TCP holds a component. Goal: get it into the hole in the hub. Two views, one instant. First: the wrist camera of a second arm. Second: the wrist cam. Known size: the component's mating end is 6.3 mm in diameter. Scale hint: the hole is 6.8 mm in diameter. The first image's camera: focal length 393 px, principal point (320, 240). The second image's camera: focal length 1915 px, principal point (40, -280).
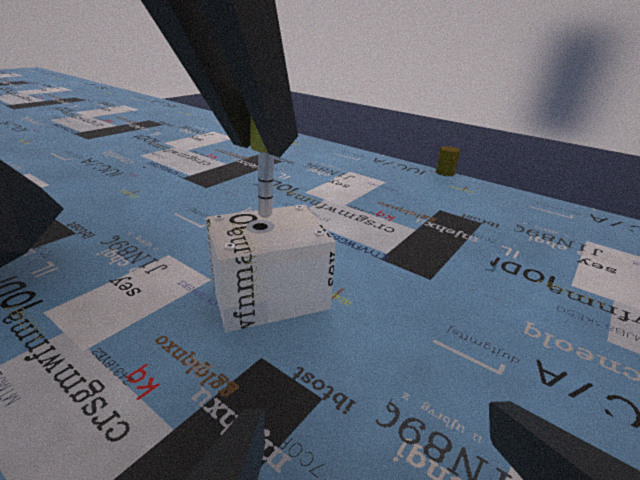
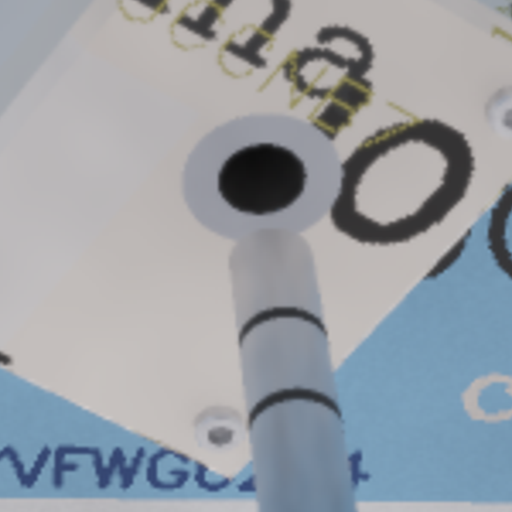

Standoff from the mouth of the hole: 0.0040 m
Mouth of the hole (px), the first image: (260, 226)
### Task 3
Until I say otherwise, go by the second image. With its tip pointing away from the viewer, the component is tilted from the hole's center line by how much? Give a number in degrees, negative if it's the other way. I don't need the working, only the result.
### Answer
-1
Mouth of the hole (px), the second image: (262, 179)
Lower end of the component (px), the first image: (265, 215)
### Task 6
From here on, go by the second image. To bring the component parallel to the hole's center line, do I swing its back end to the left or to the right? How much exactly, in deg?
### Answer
Right, 2°
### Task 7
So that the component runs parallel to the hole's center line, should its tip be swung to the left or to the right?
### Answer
Left
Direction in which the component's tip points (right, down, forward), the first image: [-0.09, 0.87, 0.49]
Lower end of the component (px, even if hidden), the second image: (269, 251)
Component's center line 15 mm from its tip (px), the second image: (292, 405)
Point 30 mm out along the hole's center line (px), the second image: (324, 488)
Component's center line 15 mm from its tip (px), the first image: (265, 183)
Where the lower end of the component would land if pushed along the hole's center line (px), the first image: (265, 223)
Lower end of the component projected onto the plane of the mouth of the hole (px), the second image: (263, 216)
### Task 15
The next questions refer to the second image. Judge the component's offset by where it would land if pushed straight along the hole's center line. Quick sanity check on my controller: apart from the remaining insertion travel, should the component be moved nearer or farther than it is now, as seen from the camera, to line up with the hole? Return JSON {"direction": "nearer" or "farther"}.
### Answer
{"direction": "nearer"}
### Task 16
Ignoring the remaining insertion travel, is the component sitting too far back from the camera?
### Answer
Yes.
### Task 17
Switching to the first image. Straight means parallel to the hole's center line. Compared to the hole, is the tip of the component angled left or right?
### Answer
Left.
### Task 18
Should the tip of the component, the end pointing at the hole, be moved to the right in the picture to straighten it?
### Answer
Yes
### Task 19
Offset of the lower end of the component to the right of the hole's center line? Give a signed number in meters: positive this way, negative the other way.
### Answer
+0.0023
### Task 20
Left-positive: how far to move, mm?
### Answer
2.3 mm
